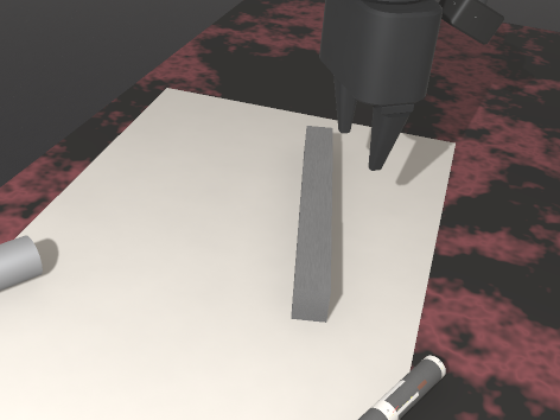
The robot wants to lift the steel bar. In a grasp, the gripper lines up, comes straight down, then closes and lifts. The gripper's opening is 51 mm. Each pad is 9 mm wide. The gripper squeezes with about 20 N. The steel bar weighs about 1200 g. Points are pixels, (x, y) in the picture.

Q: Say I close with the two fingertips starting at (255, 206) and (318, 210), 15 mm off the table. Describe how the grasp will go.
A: A finger hits the steel bar on the way in.
